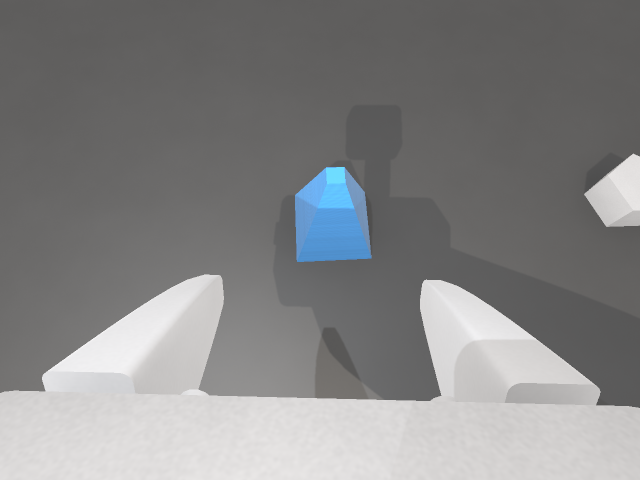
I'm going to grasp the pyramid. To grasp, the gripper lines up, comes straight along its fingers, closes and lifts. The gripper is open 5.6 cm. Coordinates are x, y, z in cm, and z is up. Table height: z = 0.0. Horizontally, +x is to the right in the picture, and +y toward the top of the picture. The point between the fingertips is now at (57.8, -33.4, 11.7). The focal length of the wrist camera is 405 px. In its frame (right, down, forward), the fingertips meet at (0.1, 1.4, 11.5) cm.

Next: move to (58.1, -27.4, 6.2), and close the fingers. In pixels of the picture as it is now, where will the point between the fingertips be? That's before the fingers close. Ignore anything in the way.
(327, 195)

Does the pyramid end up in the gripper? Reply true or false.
false
